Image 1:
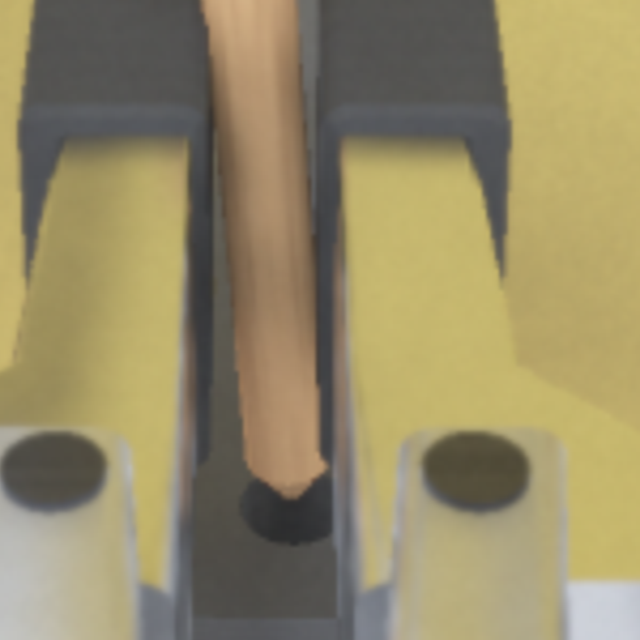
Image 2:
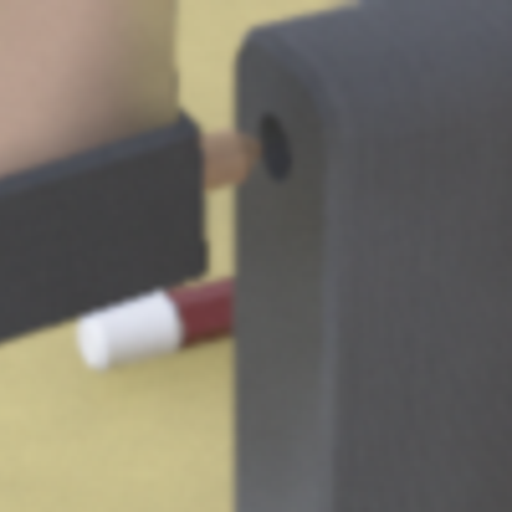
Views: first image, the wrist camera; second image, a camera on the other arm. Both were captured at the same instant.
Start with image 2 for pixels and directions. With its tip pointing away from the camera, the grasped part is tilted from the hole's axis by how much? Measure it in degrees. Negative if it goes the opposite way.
3
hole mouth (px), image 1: x=293, y=505
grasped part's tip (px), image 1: x=291, y=491
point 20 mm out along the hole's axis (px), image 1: x=295, y=249
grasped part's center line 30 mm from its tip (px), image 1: x=257, y=90
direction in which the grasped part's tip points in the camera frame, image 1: [0.07, 0.83, 0.55]
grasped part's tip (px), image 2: x=259, y=147
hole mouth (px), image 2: x=274, y=148
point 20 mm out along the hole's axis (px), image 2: x=84, y=196
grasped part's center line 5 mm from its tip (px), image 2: x=214, y=161
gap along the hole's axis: 1.7 mm
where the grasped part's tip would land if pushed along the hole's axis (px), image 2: x=275, y=143
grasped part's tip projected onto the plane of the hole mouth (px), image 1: x=291, y=512
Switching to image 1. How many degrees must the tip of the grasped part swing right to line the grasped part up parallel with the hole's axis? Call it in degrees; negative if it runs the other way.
-4
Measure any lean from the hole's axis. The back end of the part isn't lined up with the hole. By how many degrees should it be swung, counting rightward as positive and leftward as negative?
+4°
